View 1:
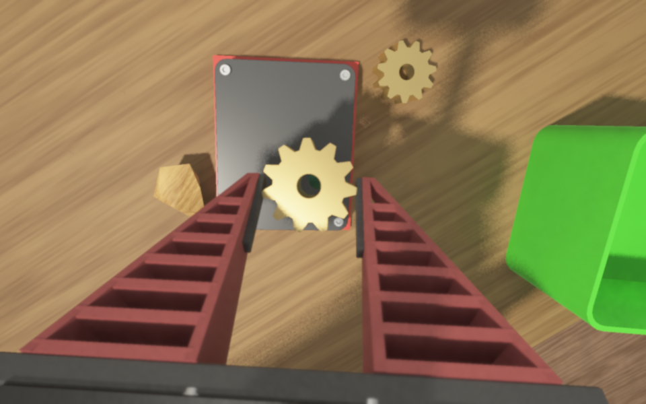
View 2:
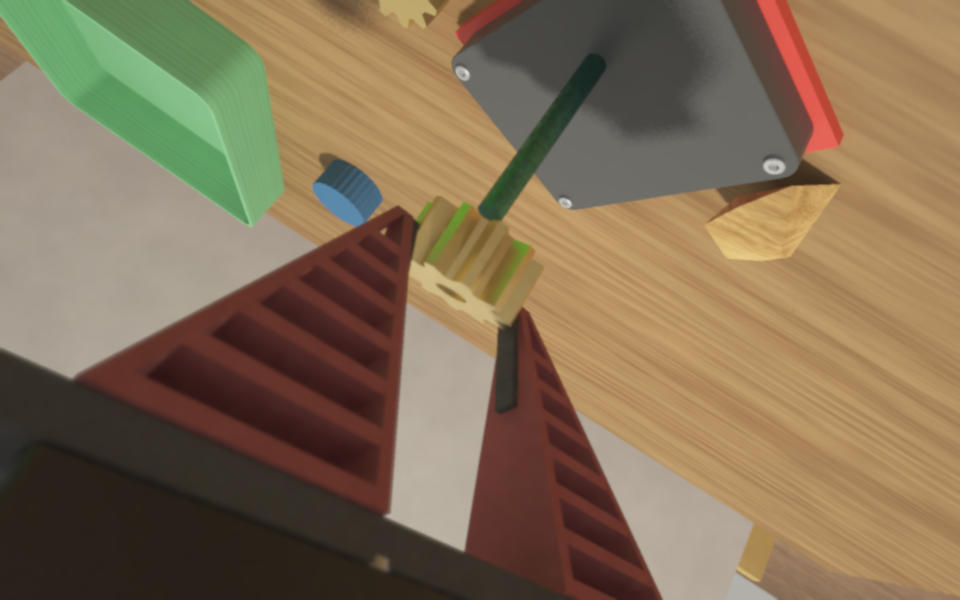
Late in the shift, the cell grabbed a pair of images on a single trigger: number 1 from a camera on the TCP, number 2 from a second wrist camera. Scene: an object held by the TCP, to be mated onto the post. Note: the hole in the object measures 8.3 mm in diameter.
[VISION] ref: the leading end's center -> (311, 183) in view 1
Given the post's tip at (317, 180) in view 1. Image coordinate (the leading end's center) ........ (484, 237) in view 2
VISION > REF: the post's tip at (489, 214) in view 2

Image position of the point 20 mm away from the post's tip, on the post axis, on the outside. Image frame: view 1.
(321, 190)
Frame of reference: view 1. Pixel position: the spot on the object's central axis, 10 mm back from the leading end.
(309, 185)
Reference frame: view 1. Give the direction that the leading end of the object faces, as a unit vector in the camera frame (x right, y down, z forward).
[0.04, -0.10, 0.99]
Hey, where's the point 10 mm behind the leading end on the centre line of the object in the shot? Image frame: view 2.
(462, 273)
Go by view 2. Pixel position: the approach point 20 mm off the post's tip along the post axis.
(443, 279)
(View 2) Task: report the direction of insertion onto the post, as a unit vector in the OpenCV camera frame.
[0.52, -0.78, 0.35]
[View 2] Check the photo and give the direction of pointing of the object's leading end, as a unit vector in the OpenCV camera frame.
[0.51, -0.84, 0.20]
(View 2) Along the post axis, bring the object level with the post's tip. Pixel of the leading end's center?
(496, 221)
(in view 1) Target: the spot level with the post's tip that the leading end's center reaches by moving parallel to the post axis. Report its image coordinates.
(311, 181)
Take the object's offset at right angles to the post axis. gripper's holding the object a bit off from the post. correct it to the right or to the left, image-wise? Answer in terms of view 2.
to the left
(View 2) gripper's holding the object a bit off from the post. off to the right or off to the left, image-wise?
to the right
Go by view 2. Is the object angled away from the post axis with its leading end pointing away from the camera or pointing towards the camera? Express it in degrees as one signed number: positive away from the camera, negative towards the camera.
-8.5
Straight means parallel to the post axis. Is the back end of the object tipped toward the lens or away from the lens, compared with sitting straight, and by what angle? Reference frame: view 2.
Away from the lens, 8.5°
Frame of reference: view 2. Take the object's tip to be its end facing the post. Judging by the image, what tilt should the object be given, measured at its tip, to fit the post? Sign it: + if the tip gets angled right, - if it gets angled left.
2.8°
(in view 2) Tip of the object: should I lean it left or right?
Right.
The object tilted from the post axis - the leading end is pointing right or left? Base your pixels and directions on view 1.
right
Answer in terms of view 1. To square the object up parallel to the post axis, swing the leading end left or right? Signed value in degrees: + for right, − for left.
-6.0
